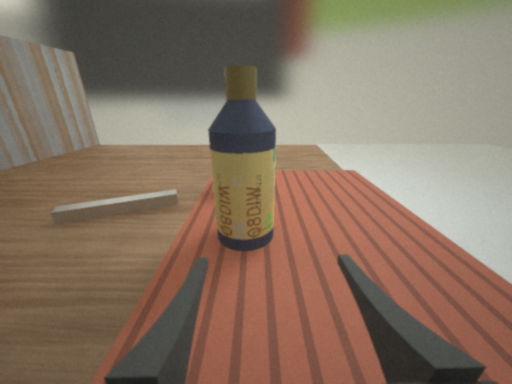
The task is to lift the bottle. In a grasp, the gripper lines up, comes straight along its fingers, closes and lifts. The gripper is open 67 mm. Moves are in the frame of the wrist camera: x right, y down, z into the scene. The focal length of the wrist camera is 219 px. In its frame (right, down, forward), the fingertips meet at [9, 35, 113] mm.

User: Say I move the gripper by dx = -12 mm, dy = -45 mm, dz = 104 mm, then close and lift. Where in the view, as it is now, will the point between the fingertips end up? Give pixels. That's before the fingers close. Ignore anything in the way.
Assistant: [253, 182]

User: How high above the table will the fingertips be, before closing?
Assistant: 71 mm

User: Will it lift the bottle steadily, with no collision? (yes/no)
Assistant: no
